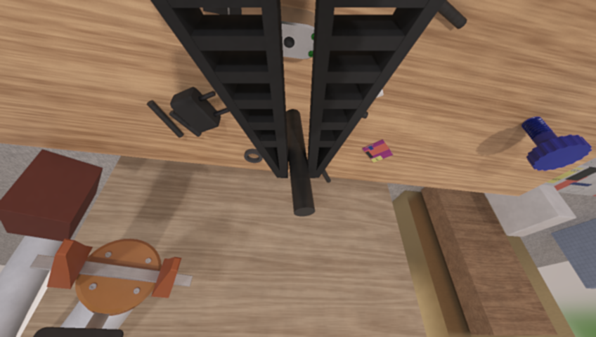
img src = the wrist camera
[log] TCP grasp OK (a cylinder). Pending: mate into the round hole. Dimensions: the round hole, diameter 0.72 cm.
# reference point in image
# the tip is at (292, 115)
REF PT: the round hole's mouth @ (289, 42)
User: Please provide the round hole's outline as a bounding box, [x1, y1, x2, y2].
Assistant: [283, 36, 294, 48]

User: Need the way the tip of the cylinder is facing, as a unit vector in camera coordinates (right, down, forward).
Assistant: [-0.10, -0.82, 0.56]

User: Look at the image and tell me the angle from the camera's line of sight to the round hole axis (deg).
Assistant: 26°

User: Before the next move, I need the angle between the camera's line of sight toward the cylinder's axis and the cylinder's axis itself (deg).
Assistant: 43°

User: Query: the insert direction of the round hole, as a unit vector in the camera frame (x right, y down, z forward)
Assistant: [0.00, -0.82, 0.58]

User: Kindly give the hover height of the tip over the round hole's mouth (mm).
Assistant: 75.4 mm

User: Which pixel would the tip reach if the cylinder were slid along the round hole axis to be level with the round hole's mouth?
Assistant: (294, 29)

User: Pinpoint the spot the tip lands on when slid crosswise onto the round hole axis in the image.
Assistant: (285, 128)

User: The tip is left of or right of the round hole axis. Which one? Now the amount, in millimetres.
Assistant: right, 2.8 mm

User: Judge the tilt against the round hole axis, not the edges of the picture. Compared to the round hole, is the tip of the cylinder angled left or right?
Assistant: Left.

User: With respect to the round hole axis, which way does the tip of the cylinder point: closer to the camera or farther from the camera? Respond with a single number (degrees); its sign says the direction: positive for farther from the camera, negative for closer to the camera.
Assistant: -1

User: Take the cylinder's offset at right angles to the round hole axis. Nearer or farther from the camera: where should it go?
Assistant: farther

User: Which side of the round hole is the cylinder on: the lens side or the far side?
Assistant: the lens side
